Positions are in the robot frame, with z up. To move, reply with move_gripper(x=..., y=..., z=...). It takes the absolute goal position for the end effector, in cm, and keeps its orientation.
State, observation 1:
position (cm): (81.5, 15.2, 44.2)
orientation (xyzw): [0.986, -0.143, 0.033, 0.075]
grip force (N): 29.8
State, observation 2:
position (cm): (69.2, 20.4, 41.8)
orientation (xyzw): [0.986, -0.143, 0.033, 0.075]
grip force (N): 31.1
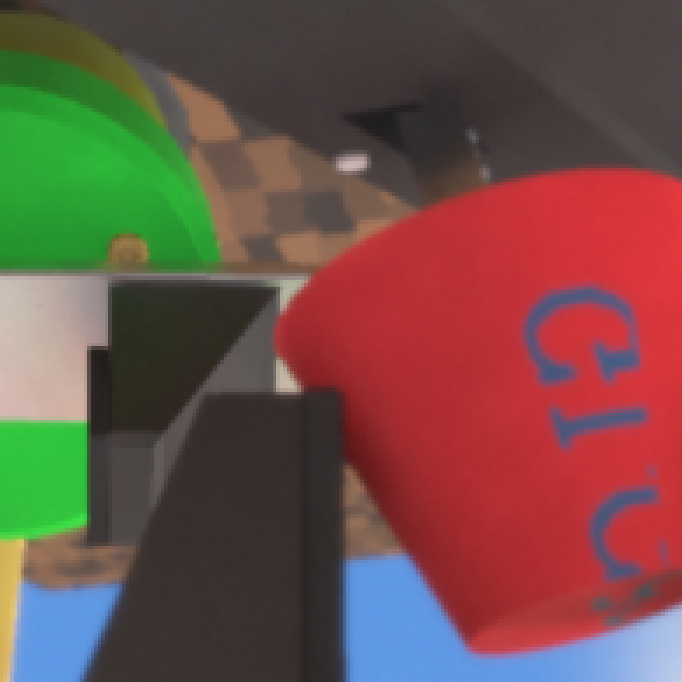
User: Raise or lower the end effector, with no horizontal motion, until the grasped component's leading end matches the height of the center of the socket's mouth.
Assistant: move_gripper(x=69.2, y=20.4, z=41.6)
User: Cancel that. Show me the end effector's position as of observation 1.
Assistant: (81.5, 15.2, 44.2)
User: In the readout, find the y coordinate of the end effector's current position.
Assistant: 20.4 cm
